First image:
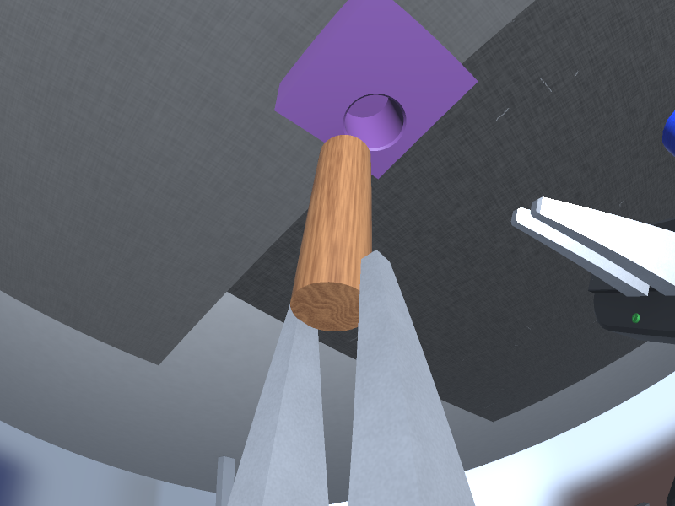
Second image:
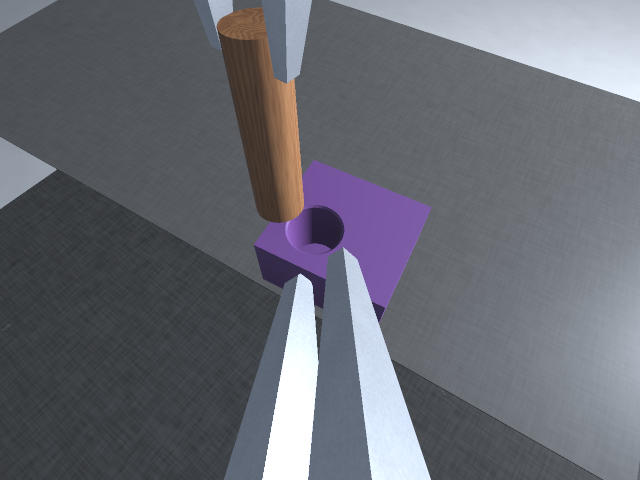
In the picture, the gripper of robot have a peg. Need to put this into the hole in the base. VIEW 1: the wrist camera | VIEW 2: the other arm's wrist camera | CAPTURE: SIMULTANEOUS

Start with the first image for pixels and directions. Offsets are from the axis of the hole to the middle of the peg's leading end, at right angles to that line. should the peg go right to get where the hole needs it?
yes
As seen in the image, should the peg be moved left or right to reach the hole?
Right
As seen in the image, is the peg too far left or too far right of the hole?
Too far left
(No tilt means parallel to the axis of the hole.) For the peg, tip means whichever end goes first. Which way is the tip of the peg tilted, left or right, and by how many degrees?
Right, 7 degrees
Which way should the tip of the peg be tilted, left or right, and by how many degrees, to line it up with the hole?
Left, 7 degrees
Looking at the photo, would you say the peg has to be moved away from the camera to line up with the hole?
No
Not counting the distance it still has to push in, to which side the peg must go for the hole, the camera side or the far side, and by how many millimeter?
To the camera side, 10.9 mm.
